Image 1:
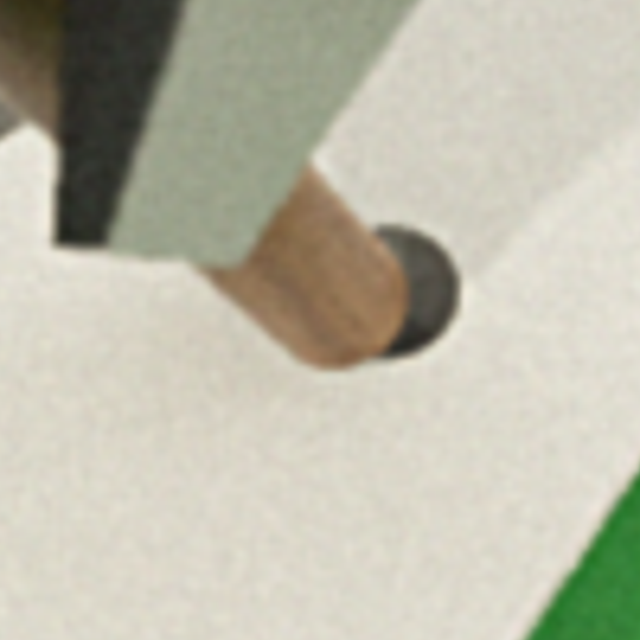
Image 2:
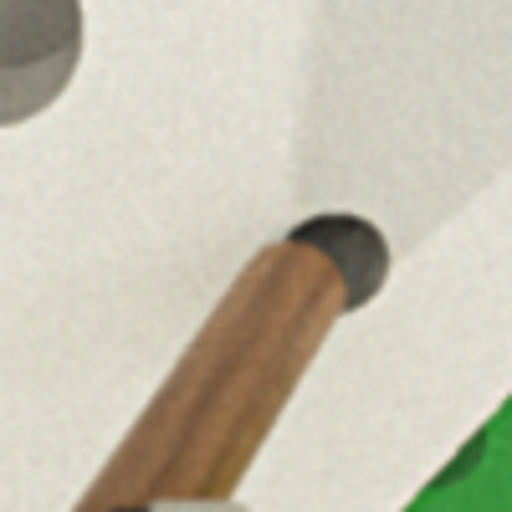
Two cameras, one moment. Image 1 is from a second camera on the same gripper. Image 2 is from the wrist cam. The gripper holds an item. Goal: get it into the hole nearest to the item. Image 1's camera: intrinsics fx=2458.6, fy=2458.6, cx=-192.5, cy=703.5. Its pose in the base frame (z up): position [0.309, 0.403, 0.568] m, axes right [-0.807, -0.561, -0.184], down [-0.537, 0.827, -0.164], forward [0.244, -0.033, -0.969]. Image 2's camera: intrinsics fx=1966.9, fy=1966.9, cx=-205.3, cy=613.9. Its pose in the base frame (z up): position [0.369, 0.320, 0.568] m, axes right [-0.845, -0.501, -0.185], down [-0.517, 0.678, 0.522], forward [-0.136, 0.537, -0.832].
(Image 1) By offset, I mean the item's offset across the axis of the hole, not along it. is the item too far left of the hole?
yes
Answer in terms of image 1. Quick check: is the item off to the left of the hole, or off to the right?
It's off to the left.
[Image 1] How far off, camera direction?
2 mm too close to the camera.
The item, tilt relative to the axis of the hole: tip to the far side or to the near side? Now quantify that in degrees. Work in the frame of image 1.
4° to the far side
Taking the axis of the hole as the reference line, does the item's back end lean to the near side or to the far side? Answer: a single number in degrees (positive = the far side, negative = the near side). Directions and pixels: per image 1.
-4
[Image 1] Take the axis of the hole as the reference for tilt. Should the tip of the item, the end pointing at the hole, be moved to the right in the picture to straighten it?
No
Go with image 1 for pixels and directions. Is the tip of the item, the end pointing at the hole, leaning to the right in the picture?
Yes
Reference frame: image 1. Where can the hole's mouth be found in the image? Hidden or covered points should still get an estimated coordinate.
[388, 292]
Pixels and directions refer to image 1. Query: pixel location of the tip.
[340, 305]
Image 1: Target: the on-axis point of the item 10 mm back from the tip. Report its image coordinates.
[292, 257]
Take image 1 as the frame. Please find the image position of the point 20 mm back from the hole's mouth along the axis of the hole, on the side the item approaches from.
[406, 161]
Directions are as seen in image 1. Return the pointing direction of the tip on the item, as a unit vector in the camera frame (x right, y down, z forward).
[0.45, 0.12, 0.89]
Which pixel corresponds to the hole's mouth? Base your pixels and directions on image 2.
[332, 265]
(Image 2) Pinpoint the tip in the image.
[292, 289]
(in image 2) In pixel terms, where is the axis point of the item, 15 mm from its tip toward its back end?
[234, 379]
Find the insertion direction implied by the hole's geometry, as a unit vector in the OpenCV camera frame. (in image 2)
[0.19, -0.52, 0.83]
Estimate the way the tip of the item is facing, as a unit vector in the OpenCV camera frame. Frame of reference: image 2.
[0.44, -0.52, 0.73]
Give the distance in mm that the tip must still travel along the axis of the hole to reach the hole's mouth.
2 mm
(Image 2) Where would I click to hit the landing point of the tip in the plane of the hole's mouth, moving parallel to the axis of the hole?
[291, 280]
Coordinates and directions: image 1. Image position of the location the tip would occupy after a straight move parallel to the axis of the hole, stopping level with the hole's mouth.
[339, 315]
